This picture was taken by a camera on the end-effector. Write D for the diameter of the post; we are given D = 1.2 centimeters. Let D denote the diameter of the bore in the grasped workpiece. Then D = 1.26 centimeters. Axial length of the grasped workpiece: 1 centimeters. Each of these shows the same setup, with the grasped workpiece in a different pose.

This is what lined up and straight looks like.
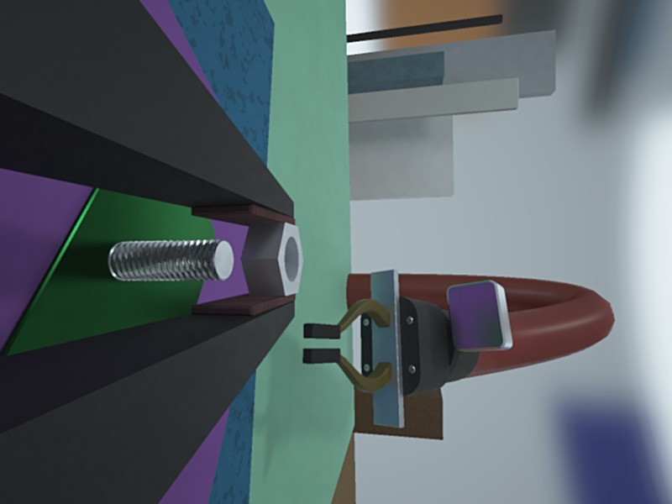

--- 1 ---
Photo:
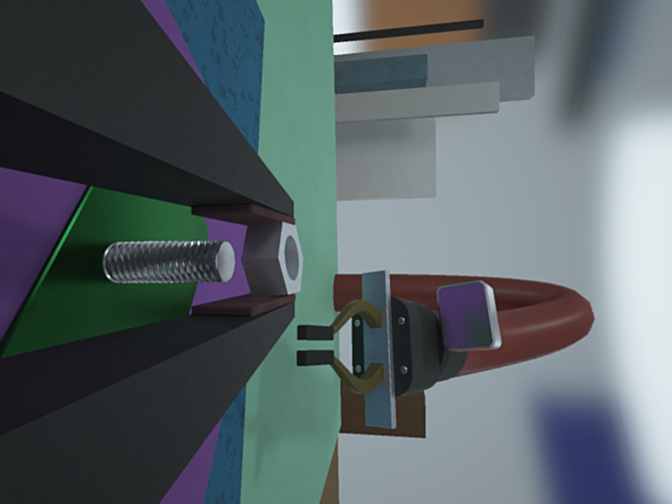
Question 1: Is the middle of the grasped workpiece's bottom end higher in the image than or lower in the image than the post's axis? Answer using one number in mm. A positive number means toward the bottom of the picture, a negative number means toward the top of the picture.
0
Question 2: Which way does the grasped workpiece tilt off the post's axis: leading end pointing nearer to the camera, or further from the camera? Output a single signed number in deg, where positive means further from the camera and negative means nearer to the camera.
2
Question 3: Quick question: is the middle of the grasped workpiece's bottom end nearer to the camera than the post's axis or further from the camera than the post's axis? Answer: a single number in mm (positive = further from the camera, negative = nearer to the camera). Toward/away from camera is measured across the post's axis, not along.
3
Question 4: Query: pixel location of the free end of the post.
(226, 261)
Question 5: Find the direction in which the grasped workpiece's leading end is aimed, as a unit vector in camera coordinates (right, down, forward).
[-0.98, 0.09, 0.19]

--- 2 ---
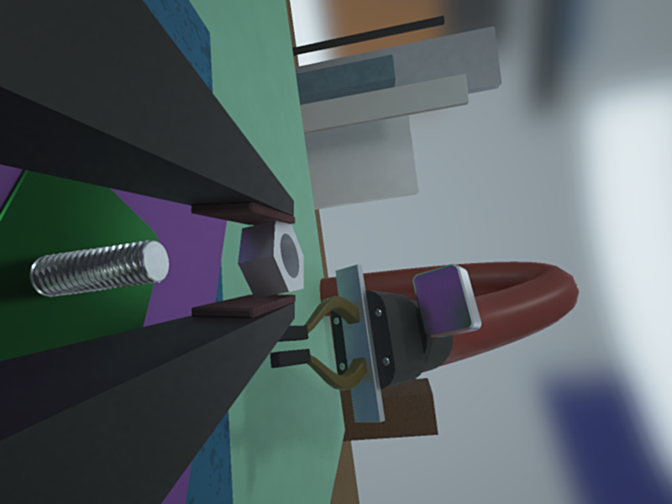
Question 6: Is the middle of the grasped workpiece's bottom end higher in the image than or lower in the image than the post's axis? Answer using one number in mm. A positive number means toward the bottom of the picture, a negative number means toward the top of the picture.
4
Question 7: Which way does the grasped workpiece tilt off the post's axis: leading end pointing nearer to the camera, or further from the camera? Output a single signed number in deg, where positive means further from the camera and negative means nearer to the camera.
6
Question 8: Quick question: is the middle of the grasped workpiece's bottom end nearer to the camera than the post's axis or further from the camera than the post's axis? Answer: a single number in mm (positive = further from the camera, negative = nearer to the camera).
6
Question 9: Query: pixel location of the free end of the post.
(157, 260)
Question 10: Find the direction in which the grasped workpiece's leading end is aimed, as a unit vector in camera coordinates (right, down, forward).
[-0.95, 0.21, 0.24]

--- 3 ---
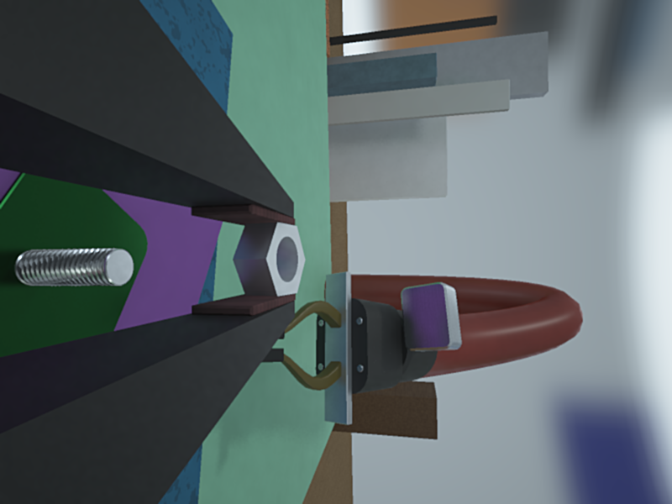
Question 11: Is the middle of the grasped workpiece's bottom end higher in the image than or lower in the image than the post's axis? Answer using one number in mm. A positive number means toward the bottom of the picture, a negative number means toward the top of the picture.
-2
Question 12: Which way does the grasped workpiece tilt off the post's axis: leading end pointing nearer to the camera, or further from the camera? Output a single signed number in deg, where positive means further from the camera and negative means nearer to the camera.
9
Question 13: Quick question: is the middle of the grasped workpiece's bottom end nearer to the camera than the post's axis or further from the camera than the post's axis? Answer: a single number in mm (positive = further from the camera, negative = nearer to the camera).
-2
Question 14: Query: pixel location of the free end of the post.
(120, 267)
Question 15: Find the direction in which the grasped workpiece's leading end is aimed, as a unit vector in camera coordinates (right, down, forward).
[-0.94, 0.02, 0.35]

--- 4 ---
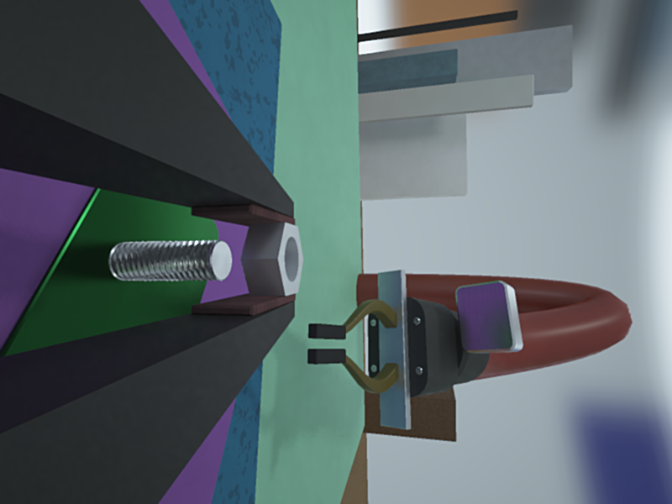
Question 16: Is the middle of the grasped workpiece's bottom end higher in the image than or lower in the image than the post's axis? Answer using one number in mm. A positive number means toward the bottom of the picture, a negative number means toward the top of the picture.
0
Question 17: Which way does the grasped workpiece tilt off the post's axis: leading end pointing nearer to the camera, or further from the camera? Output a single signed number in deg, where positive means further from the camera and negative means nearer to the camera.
-2
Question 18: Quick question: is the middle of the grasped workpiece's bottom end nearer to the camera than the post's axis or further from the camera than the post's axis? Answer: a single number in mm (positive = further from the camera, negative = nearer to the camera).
0
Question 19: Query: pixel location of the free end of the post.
(222, 260)
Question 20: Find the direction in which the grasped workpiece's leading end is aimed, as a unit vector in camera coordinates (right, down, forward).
[-0.98, 0.01, 0.20]

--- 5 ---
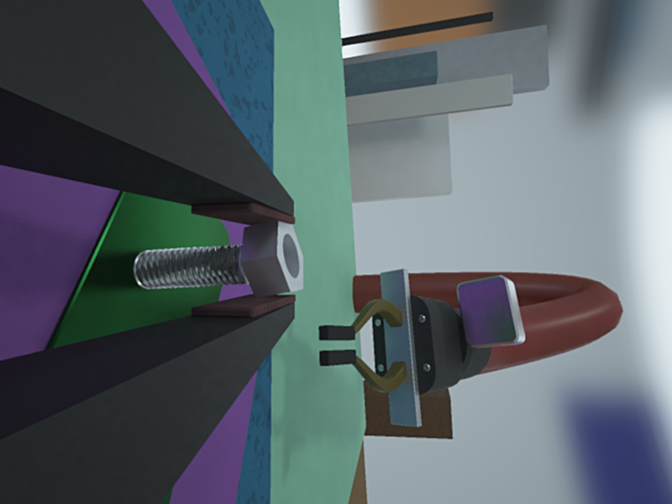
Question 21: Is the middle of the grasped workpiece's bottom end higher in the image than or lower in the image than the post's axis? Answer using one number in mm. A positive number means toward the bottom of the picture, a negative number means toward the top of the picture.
0
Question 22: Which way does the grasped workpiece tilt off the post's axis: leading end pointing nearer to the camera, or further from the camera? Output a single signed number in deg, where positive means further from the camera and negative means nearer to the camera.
0
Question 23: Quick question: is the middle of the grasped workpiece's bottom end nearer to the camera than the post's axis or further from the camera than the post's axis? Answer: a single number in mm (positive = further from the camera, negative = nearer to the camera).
-2
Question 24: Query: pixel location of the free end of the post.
(249, 264)
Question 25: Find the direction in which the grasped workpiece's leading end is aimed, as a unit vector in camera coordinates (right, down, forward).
[-0.96, 0.19, 0.20]

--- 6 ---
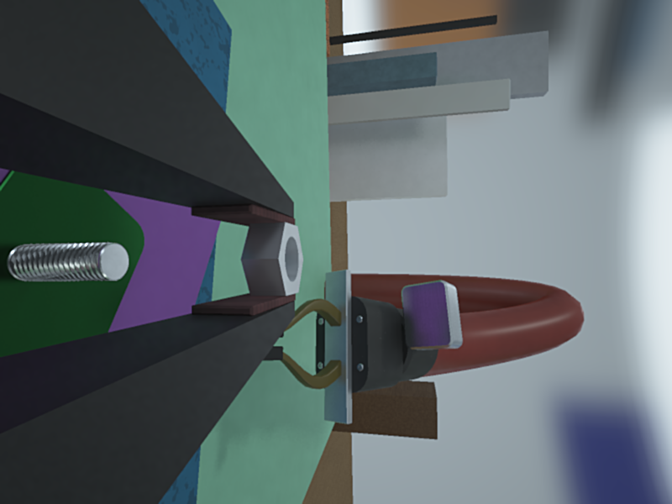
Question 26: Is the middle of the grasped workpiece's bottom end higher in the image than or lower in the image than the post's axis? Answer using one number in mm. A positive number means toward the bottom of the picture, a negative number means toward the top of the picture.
0
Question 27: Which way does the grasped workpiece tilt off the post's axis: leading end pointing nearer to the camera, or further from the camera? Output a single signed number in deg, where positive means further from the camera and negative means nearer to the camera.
0
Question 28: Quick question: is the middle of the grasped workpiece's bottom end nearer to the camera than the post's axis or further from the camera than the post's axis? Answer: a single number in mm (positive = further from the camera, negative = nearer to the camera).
0
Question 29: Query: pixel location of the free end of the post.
(115, 261)
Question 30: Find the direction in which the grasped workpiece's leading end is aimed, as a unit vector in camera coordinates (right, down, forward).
[-0.98, 0.02, 0.19]

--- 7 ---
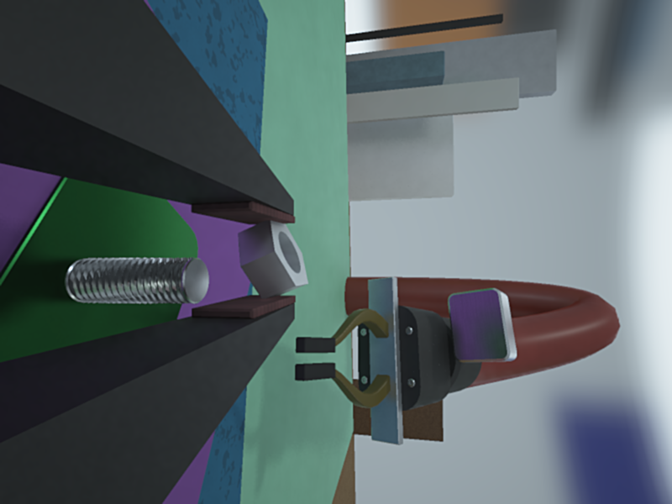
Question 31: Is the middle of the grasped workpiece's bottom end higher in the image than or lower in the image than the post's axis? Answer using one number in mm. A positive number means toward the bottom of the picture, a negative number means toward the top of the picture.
-4
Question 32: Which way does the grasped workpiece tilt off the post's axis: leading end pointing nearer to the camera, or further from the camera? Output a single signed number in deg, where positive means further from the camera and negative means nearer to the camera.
1
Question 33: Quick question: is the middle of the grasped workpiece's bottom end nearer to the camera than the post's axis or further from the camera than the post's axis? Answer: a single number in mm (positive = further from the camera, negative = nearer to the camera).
13
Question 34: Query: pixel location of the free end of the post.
(197, 280)
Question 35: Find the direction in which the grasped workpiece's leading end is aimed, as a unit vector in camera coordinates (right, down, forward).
[-0.90, 0.38, 0.18]
